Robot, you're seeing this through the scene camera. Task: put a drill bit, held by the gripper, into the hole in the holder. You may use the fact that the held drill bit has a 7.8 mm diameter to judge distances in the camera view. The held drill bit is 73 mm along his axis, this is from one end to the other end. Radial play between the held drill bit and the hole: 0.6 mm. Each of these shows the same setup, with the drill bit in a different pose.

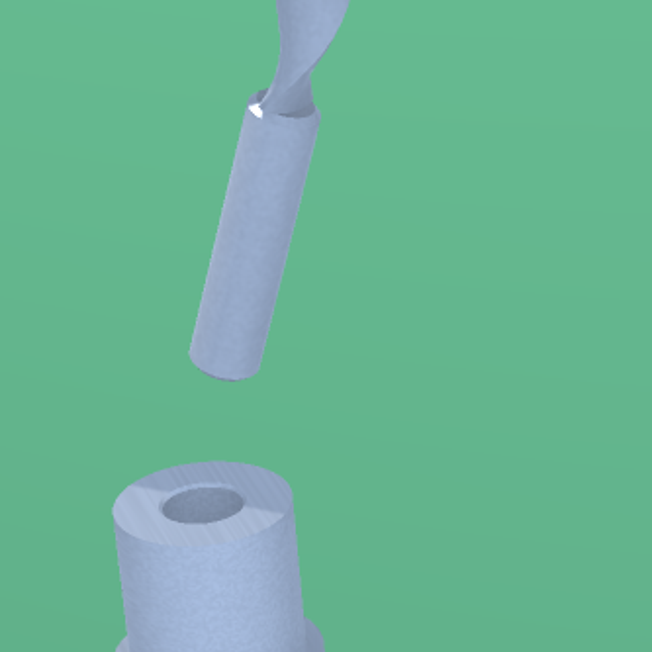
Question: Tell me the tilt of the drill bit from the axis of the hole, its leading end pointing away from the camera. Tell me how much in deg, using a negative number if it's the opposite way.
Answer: 7

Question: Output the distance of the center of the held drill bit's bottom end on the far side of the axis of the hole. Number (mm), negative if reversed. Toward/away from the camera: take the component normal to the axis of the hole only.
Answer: -1.6

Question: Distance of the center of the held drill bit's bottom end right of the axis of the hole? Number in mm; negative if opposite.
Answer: 3.8
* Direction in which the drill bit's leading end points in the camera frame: [-0.23, 0.80, 0.55]

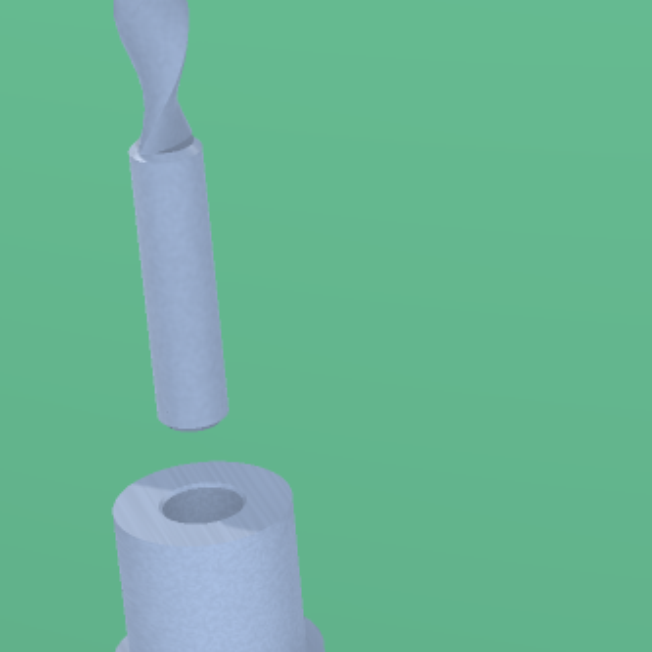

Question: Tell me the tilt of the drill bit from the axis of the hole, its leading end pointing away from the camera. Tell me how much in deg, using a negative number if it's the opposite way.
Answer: 0

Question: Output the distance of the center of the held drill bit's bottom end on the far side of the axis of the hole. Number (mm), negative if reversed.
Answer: 0.0

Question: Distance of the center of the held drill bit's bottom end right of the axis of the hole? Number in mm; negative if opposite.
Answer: 0.0
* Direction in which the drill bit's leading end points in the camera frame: [0.07, 0.87, 0.48]

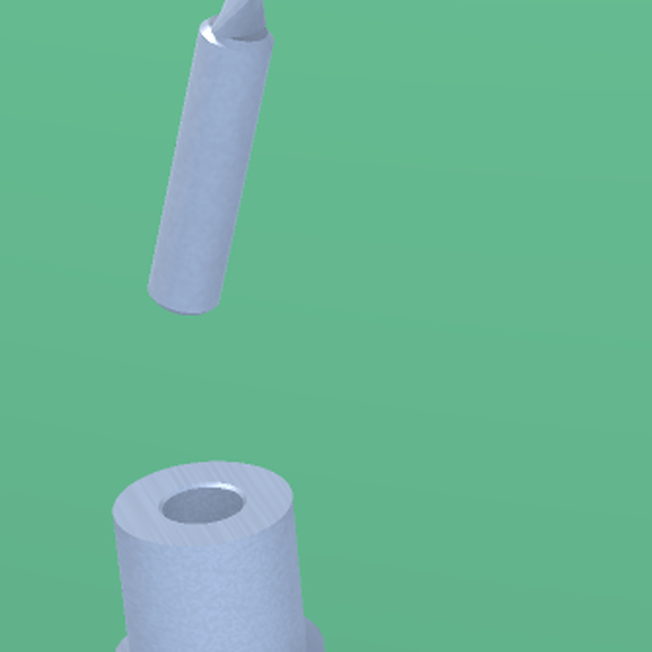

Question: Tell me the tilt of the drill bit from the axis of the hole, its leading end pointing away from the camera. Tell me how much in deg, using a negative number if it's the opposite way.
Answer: 6

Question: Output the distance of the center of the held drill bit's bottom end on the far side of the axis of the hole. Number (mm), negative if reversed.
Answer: -1.6

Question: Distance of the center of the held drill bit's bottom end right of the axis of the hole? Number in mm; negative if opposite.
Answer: 0.1
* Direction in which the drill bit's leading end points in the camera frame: [-0.21, 0.82, 0.53]

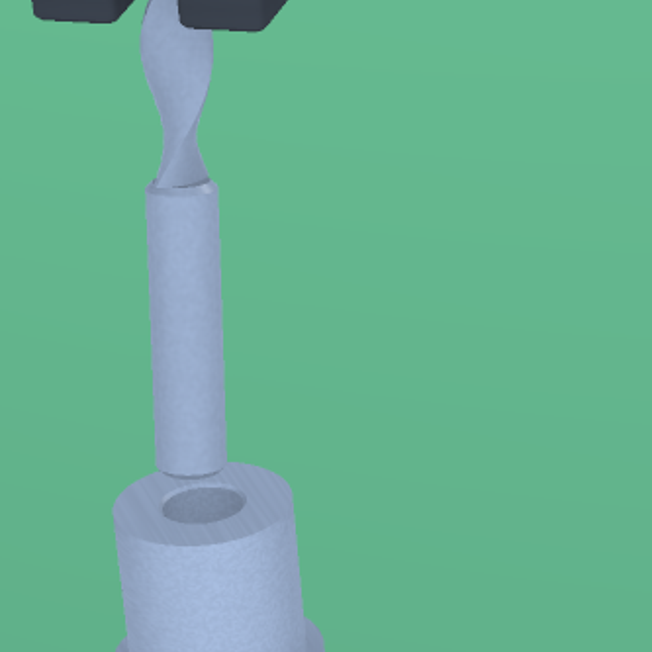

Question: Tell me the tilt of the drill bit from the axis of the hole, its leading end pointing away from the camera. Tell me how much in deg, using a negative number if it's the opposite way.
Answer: -8

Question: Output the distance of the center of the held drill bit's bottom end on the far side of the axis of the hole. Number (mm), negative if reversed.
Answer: -1.6

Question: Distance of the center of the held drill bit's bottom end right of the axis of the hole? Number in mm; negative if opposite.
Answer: -0.8
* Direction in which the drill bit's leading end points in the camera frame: [0.01, 0.94, 0.34]

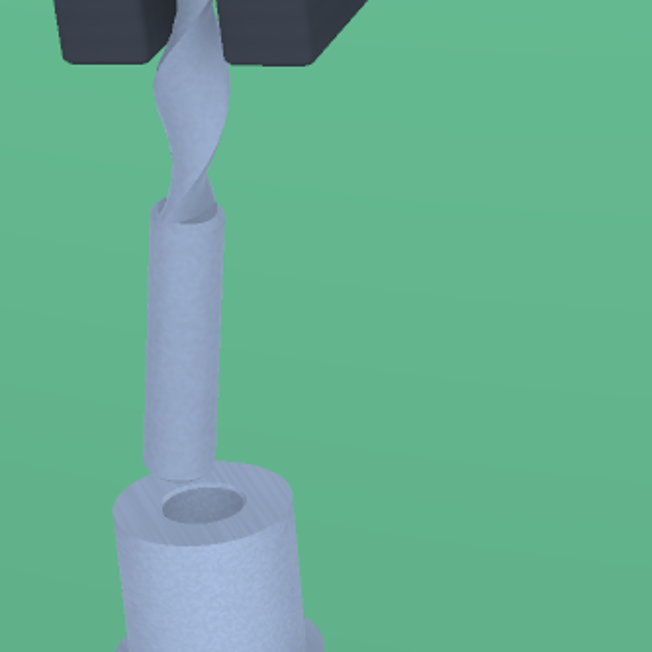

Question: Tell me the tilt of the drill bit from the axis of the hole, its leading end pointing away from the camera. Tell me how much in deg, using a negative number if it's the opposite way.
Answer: 9

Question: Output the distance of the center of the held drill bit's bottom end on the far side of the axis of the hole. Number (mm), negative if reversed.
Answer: -5.3

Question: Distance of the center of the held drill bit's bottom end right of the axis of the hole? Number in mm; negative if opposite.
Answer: -2.1
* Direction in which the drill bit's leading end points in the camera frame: [-0.06, 0.80, 0.60]

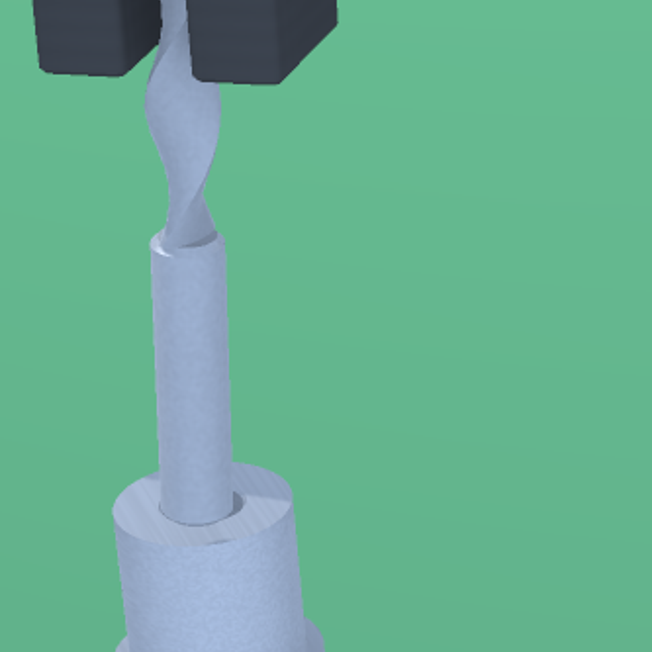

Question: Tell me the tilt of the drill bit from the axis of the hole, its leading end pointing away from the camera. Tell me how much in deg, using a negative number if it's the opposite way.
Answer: 1

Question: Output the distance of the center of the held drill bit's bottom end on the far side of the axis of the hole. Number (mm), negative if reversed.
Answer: -11.3

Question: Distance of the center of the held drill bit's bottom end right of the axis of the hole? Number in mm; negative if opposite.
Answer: -0.7
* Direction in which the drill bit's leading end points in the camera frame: [0.00, 0.87, 0.49]

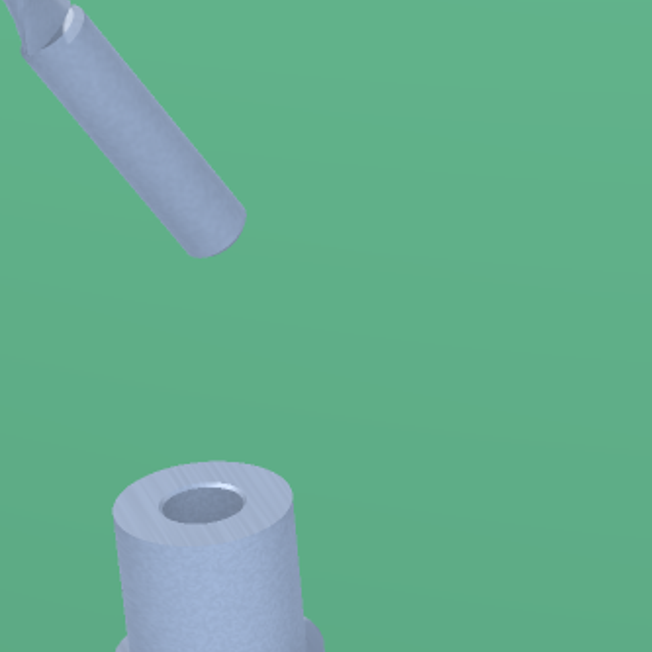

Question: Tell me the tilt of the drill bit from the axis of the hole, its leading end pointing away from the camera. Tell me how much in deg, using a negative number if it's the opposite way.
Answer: 15

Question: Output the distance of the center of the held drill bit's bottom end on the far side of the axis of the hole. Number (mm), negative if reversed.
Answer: 1.6

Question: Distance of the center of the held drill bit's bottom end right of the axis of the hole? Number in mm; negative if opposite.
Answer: 4.8
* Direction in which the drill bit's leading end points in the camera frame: [0.50, 0.59, 0.63]

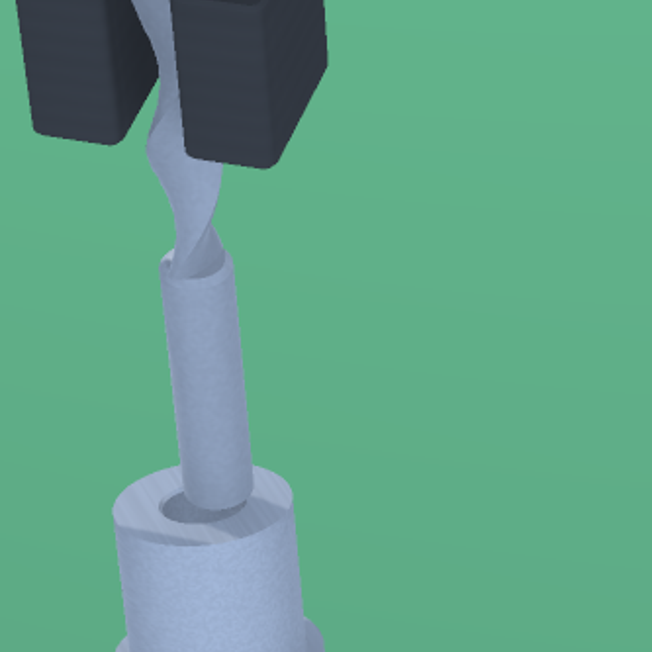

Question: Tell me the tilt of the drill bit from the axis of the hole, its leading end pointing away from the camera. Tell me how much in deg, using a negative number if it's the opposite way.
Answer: 15

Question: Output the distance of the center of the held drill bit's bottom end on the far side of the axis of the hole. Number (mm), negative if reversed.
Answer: -1.7

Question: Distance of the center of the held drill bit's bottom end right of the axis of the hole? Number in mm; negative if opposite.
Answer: 1.9
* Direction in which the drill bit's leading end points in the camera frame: [0.04, 0.72, 0.69]
